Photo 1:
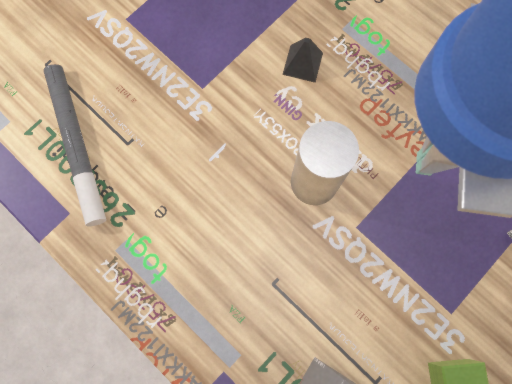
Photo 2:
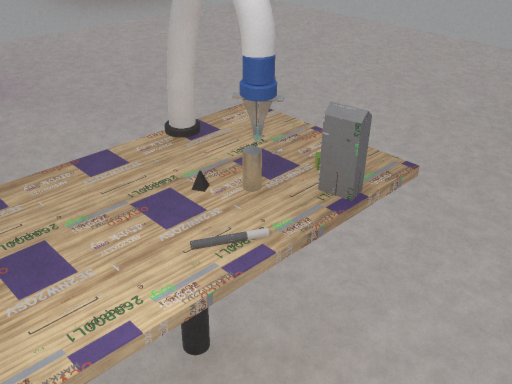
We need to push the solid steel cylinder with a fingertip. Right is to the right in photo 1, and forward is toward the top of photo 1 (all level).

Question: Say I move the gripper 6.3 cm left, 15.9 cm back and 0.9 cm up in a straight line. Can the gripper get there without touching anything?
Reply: No.
